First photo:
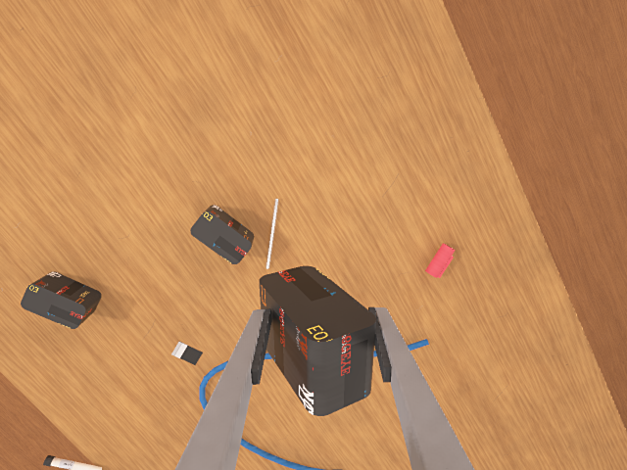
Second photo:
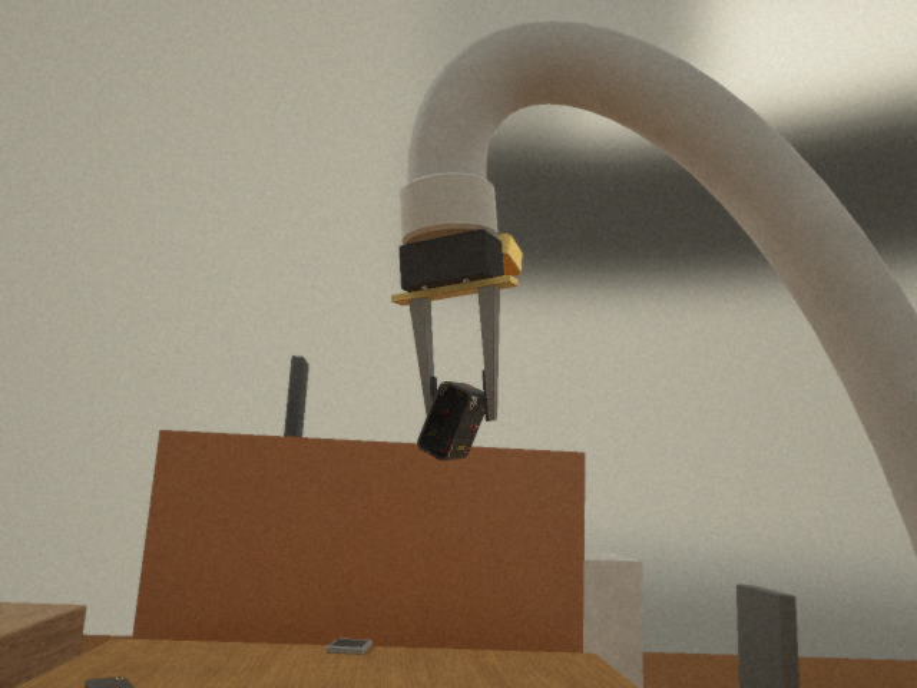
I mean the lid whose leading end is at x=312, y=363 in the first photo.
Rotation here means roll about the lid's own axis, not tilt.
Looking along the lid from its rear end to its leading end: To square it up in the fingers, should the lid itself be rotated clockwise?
yes
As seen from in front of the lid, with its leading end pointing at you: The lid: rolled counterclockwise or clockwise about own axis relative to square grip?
clockwise
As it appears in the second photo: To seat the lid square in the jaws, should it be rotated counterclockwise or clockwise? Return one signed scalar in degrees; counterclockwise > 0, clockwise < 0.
+29
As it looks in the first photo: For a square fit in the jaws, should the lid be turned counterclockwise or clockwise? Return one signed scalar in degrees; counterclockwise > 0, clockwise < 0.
-29
